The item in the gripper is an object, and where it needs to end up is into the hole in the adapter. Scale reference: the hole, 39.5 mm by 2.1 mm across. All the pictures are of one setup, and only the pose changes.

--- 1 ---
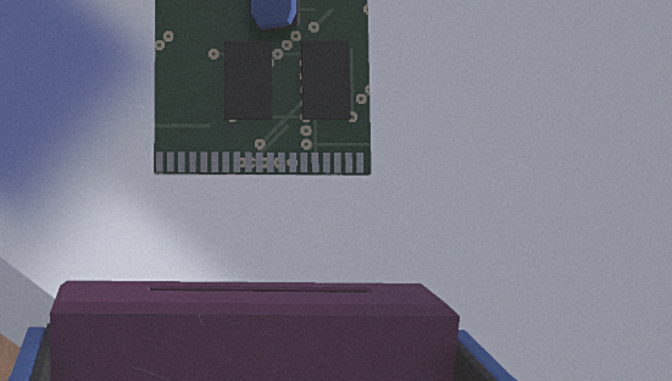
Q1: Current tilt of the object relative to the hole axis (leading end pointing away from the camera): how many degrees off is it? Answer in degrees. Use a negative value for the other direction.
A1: -16
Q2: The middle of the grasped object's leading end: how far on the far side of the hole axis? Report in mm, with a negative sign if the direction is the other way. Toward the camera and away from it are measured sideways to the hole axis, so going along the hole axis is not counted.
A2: 4.4
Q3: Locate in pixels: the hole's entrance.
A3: (259, 288)

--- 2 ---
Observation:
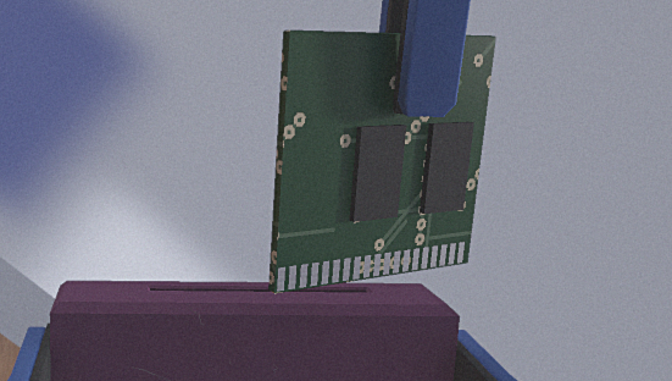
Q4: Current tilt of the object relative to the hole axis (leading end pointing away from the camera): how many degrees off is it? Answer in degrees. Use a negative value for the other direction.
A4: 1
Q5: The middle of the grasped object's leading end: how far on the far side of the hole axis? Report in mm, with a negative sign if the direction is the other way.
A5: -8.9
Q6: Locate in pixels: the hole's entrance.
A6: (259, 288)
